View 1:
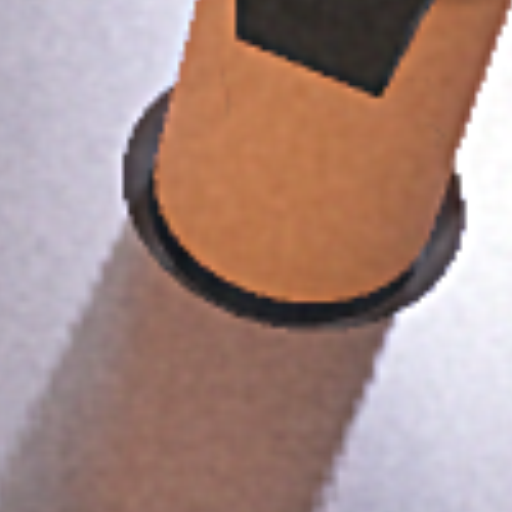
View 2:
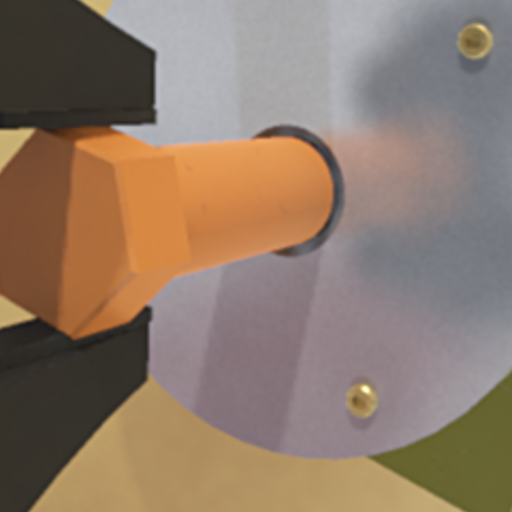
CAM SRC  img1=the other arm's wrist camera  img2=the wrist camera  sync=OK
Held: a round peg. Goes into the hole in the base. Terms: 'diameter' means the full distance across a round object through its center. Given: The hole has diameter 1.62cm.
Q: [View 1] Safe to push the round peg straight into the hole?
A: Yes. It's lined up and straight, so push it straight in.
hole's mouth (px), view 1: (293, 190)
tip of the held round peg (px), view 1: (294, 188)
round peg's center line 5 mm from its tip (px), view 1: (310, 134)
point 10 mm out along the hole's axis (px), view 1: (327, 80)
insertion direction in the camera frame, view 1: [-0.03, 0.59, 0.81]
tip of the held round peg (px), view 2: (285, 190)
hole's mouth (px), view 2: (286, 190)
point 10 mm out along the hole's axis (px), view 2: (248, 197)
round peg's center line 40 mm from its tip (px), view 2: (95, 223)
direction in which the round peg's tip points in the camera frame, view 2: [0.44, -0.01, 0.90]
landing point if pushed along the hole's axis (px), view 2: (286, 190)
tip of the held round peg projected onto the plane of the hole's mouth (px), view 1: (293, 190)
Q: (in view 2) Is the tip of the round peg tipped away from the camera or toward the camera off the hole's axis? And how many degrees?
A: 0°
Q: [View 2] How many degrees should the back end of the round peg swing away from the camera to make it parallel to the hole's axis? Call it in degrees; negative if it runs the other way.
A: 0
